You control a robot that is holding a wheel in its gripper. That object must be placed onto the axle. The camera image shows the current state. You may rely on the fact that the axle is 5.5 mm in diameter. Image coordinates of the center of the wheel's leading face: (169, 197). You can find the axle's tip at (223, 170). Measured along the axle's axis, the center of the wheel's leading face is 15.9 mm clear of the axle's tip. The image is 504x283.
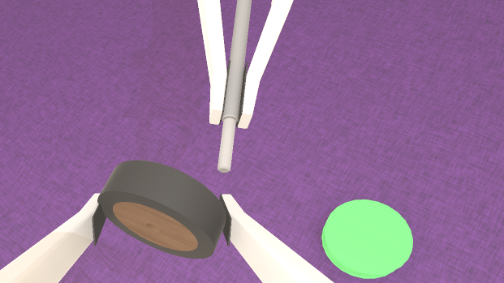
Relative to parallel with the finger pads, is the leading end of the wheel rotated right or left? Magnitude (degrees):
Right, 23°
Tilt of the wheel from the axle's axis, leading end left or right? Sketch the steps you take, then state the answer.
Leading end at (169, 197)
10 mm back along its center line: (159, 217)
If it were straight, that would be at (165, 220)
The difference has a component of 5.9 px left
At about 2.43 px/mm, that's 5.9 / 2.43 = 2.4 mm
Its rear end leans asin(2.4 / 10) = 14° that way, so its leading end points right
=> Right
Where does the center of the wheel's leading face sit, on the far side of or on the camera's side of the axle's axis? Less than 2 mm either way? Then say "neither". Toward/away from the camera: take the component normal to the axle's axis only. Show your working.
Leading end at (169, 197), axle at (223, 170)
Gap along the axis ≈ 15.9 mm
Pushed straight on, it lands at (174, 163)
Its miss has a component of 0.2 px away from the camera
Scale that way ≈ 1.03 px/mm
Offset = 0.2 / 1.03 = 0.2 mm
=> neither
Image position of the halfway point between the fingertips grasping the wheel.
(162, 206)
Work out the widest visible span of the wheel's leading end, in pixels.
123 px
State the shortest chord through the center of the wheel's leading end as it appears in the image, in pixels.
52 px
